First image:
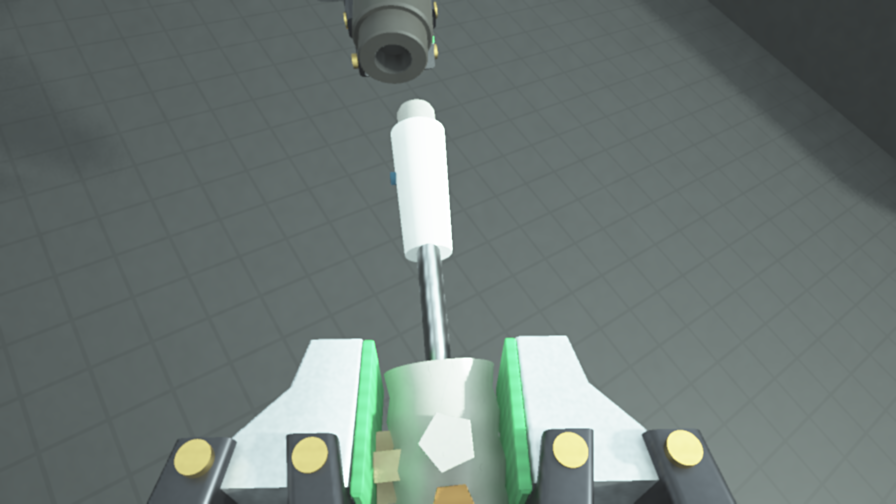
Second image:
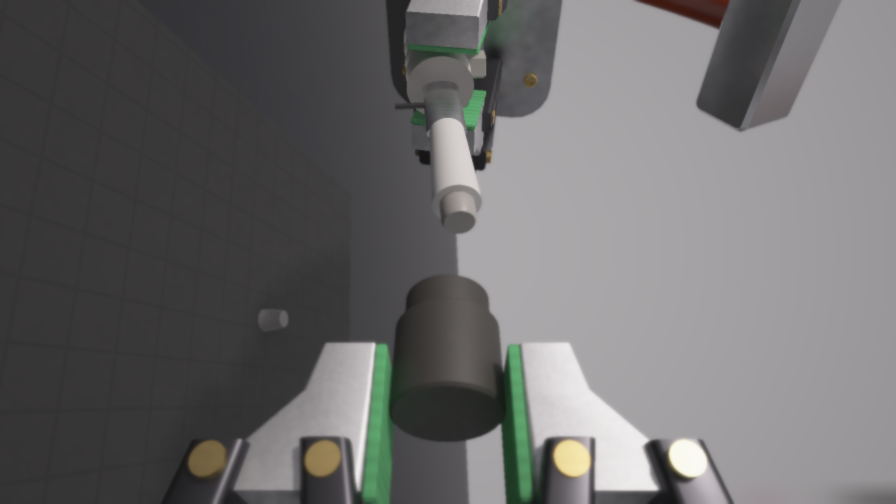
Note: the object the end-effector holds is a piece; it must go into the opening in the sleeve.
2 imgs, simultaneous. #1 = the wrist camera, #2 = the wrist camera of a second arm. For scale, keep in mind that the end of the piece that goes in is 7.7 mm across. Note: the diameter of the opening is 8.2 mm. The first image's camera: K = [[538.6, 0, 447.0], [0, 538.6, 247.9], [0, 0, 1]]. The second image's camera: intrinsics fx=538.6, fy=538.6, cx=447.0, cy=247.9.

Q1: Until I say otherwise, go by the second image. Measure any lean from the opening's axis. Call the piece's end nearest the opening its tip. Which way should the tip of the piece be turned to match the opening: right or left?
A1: Left

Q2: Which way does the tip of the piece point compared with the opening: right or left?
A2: Right

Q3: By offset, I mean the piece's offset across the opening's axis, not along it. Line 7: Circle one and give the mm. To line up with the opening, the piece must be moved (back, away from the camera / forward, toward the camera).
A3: Back, away from the camera, 5 mm

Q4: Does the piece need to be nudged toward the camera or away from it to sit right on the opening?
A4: Away from it

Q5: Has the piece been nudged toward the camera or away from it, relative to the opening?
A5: Toward it

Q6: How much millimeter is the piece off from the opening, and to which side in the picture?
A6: 3 mm to the right

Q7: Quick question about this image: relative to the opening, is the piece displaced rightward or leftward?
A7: It's displaced rightward.

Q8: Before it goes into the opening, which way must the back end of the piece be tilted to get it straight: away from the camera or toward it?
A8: The back end must be tilted 2° away from the camera.
